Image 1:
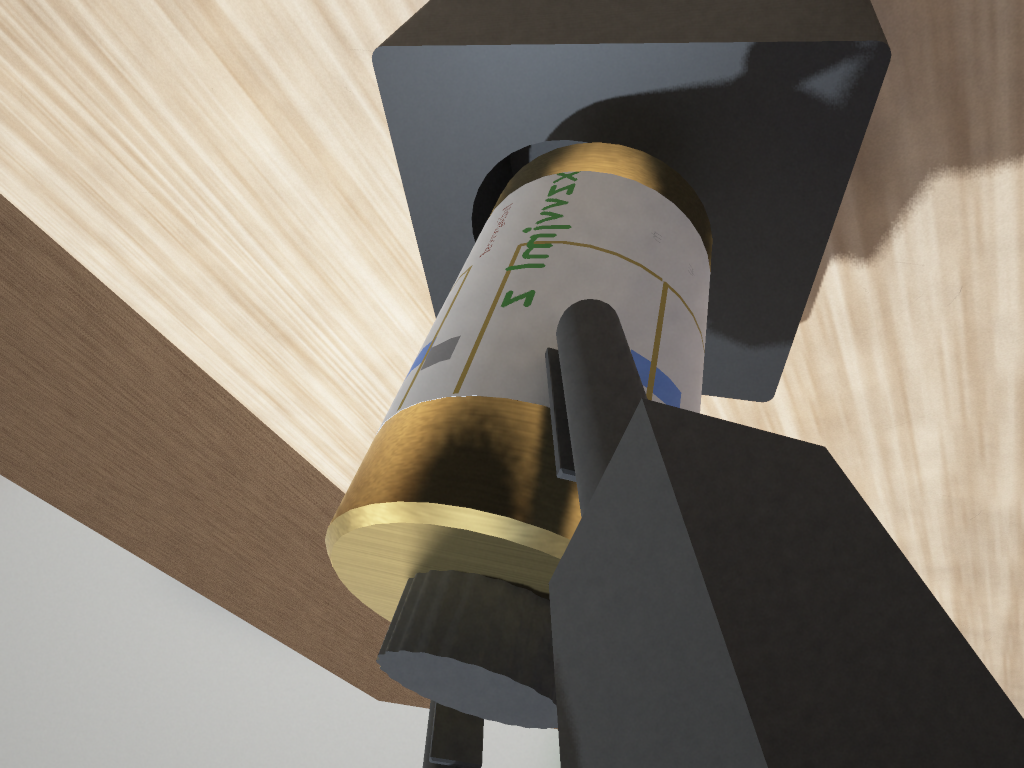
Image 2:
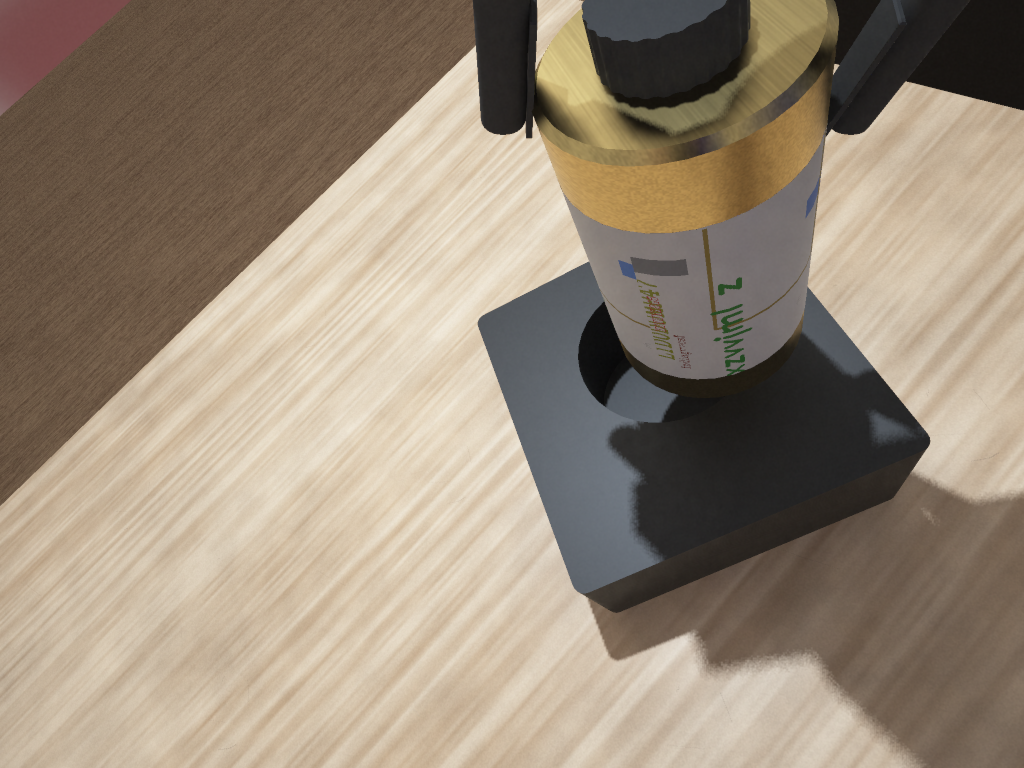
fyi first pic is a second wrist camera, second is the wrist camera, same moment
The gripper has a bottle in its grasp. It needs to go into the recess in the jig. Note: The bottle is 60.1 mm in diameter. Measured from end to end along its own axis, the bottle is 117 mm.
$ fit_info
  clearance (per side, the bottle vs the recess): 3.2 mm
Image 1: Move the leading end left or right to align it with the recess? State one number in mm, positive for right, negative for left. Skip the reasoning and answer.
-8.9
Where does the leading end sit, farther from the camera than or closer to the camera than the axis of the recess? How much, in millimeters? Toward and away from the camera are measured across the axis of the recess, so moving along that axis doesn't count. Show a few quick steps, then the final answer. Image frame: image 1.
Image 1: leading end at [598, 244], recess at [568, 239]
Image 2: leading end at [706, 322], recess at [659, 345]
Let g be the gap along the axis, d the offset away from image 1's camera, and s the offset to the right in image 1
s ≈ 8.9 mm
In image 1 it looks -1.3 mm out along the axis: 0.58 g + 0.81 d - 0.03 s = -1.3
In image 2 it looks 17.3 mm across the axis (right is positive): -1.0 d - 0.06 s = 17.3
Solving: g = 23.1 mm, d = -17.8 mm
Answer: closer, 17.8 mm
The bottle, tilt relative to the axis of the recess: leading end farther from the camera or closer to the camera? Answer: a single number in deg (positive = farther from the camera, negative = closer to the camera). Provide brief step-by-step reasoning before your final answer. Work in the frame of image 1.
Leading end at [598, 244]
50 mm back along its center line: [561, 373]
If it were straight, that would be at [561, 373]
The difference has a component of 0.0 px closer to the camera
At about 3.01 px/mm, that's 0.0 / 3.01 = 0.0 mm
Its tail end leans asin(0.0 / 50) = 0° that way
Answer: 0
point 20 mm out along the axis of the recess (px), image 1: [556, 276]
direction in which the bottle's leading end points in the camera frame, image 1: [0.26, -0.72, 0.64]
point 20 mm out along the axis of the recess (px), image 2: [652, 318]
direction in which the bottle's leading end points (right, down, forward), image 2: [0.34, 0.44, 0.83]
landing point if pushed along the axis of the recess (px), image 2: [711, 354]
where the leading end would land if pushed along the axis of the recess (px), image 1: [611, 200]
